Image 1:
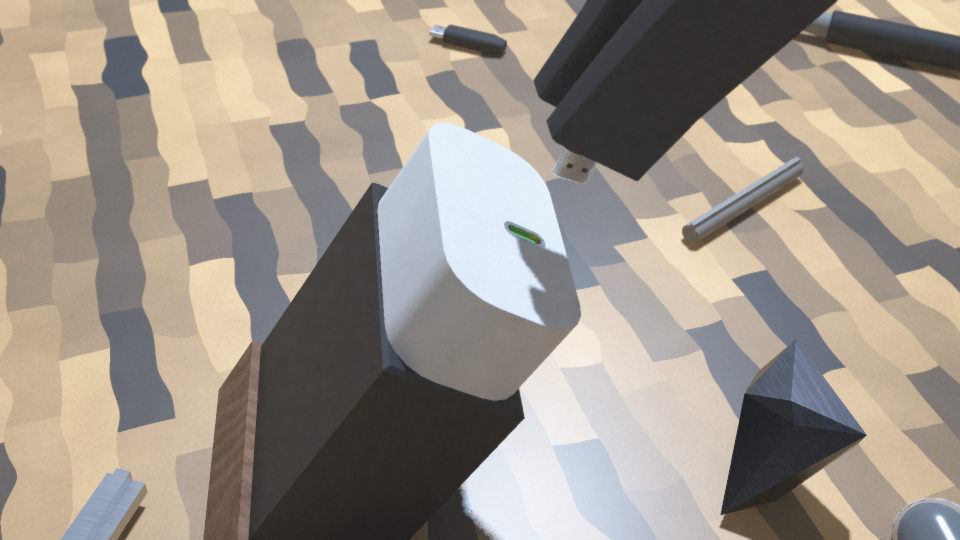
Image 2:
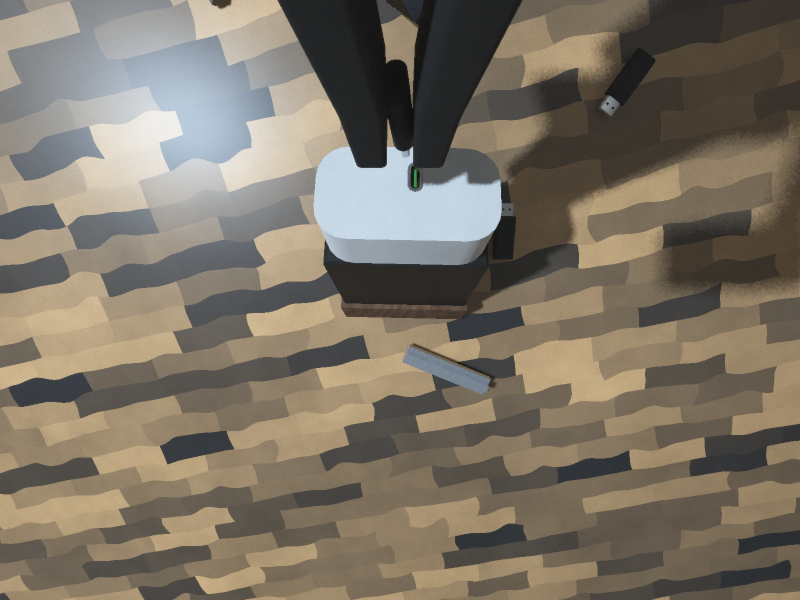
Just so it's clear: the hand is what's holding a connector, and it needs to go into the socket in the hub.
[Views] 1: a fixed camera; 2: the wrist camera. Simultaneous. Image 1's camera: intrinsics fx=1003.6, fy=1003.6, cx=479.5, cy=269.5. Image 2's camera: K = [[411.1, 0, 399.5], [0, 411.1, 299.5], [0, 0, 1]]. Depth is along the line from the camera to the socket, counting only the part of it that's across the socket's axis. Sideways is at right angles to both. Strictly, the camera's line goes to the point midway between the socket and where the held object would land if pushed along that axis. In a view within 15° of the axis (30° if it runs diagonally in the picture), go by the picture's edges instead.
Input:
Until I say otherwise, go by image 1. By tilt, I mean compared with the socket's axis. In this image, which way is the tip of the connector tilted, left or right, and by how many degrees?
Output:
Right, 9.6 degrees
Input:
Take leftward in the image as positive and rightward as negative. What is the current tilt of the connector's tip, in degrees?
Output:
-9.6°
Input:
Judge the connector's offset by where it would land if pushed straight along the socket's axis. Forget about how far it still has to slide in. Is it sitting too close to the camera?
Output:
No
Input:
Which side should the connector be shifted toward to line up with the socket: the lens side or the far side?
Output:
the lens side
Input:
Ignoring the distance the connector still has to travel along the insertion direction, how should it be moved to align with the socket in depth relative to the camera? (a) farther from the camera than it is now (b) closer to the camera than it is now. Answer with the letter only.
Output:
b
